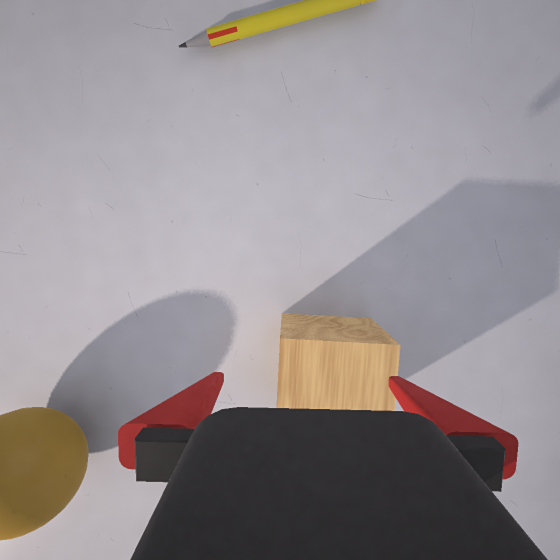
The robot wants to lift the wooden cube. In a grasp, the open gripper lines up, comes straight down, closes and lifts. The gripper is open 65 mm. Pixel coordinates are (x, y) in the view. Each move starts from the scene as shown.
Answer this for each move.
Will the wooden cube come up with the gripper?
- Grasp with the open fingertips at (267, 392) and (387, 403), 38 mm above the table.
Yes
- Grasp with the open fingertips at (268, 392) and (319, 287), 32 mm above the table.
No
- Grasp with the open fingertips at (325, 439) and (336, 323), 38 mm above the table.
Yes
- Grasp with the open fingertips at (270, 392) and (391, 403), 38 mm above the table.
Yes
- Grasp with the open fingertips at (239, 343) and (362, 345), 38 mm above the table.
No
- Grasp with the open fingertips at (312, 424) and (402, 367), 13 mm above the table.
No
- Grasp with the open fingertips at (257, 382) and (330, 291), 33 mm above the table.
No
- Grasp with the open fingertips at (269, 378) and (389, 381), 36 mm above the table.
Yes
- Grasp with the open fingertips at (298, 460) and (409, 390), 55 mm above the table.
No
